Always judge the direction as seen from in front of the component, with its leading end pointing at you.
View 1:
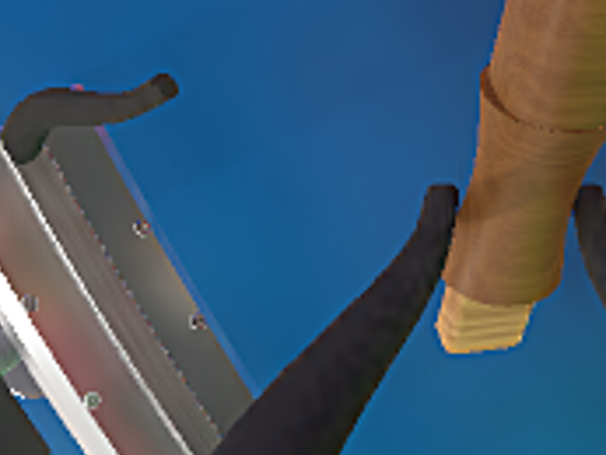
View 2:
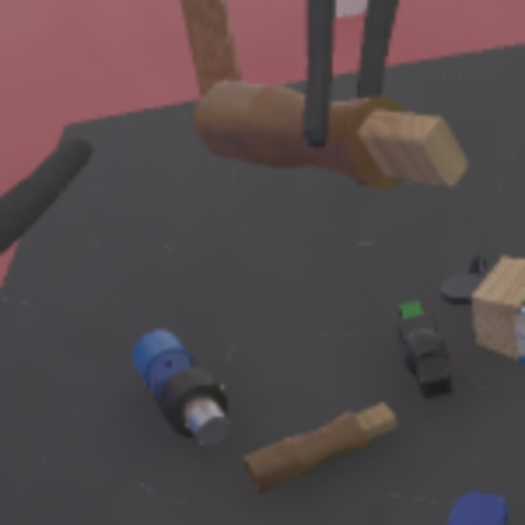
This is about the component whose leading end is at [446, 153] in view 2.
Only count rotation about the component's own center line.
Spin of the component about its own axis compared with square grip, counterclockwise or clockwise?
clockwise
